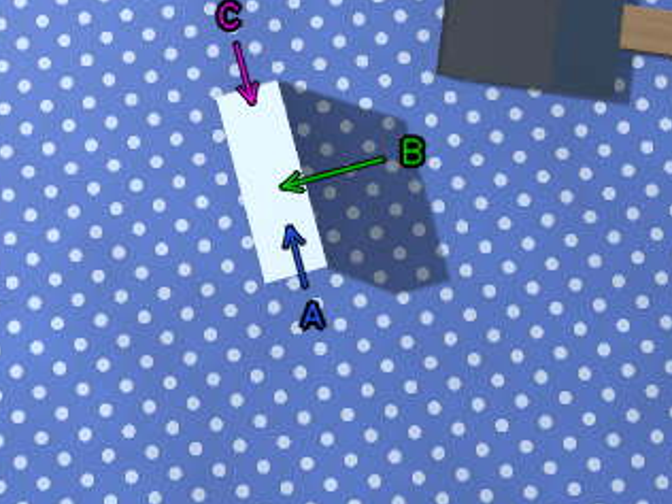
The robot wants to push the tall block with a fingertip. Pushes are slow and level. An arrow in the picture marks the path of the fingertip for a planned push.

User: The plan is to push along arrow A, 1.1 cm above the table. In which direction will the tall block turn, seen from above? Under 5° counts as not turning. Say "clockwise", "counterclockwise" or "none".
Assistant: none
